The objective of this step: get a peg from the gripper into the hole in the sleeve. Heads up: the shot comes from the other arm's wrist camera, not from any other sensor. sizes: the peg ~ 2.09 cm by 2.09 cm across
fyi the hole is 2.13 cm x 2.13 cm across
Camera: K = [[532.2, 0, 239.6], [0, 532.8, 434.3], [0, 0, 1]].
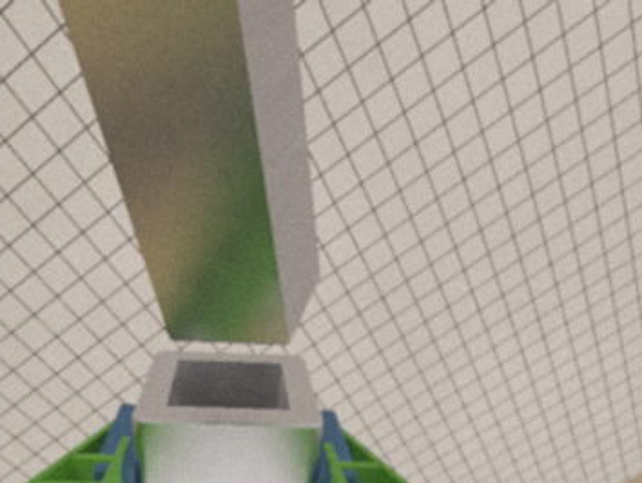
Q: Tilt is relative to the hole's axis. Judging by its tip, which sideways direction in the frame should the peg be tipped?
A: Left
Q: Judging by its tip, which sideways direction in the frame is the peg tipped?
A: Right
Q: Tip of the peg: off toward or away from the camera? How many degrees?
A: Away, 13°
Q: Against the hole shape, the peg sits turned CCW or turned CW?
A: CW
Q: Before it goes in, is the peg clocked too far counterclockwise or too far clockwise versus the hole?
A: clockwise
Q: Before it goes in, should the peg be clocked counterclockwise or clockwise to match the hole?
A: counterclockwise
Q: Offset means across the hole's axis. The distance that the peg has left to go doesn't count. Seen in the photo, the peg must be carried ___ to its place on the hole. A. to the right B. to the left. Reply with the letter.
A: B
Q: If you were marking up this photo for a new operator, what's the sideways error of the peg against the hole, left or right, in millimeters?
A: Right, 3.1 mm
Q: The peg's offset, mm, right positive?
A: 3.1 mm
